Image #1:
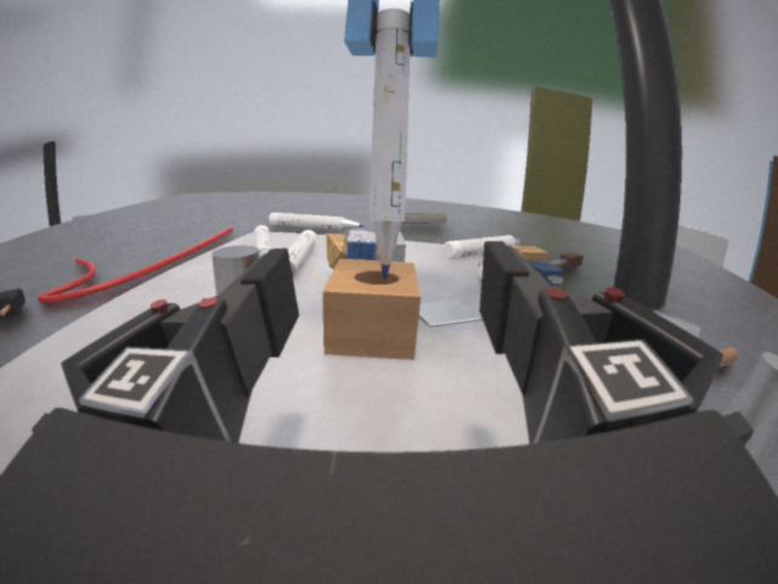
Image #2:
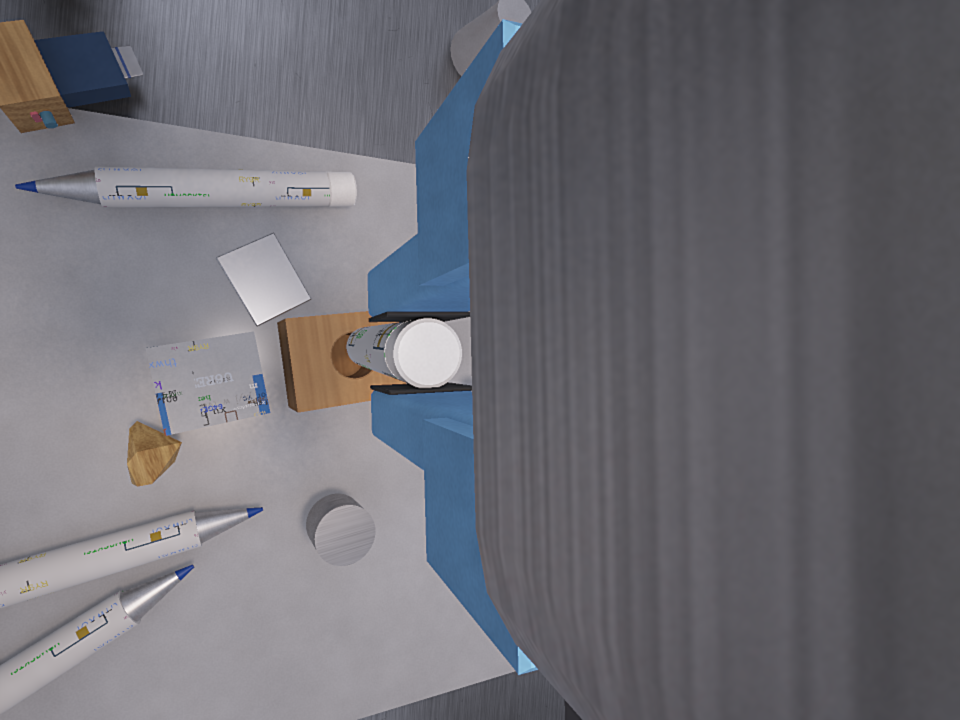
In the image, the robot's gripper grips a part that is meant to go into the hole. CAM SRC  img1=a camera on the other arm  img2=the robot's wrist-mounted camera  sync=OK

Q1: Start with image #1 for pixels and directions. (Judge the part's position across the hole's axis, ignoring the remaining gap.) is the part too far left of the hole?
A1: no
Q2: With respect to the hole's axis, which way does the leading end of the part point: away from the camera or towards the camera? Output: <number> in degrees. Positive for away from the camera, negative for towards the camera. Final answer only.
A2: -8
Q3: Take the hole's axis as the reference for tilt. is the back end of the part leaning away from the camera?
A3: yes
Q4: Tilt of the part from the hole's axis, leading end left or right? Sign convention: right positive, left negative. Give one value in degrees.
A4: 1
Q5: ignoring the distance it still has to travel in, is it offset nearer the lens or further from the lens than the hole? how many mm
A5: nearer the lens, 2 mm
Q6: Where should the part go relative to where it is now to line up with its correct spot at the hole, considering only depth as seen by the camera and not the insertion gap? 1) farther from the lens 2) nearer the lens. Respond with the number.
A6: 1
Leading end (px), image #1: (385, 278)
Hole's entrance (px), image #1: (376, 276)
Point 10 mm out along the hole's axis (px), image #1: (377, 258)
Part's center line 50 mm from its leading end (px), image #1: (388, 182)
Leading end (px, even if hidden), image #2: (358, 345)
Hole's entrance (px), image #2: (355, 355)
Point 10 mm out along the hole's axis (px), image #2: (360, 355)
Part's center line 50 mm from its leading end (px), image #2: (373, 347)
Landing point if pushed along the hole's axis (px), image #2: (358, 345)
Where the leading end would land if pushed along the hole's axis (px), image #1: (385, 278)
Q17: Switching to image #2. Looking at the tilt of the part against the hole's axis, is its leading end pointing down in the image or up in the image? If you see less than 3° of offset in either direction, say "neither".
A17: neither
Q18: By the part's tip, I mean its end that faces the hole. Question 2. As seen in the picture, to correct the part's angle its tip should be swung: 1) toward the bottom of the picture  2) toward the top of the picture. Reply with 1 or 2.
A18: 1
